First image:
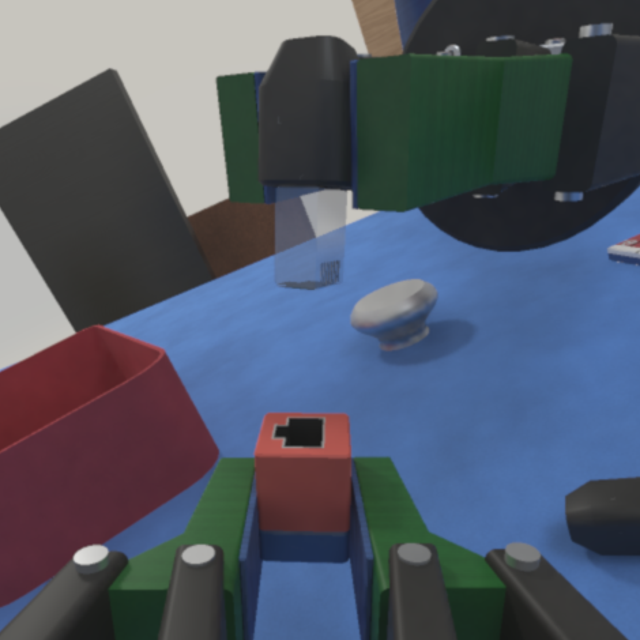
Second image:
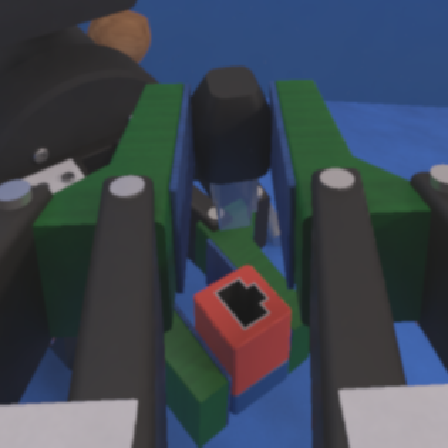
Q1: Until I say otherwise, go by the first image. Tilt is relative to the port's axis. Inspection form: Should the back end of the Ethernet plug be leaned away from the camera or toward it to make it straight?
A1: The back end should be leaned 5° toward the camera.
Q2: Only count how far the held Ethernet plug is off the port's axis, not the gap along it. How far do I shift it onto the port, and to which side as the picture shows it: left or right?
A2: 1 mm to the left
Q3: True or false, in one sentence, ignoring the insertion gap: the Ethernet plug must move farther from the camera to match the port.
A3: True, it must move farther from the camera.
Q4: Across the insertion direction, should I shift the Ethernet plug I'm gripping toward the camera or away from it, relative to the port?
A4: I should shift it away from the camera.
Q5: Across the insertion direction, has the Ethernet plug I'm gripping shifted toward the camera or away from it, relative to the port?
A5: It has shifted toward the camera.
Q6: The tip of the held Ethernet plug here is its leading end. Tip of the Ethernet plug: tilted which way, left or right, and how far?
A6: 2° to the left
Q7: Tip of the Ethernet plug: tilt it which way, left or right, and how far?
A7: 2° to the right
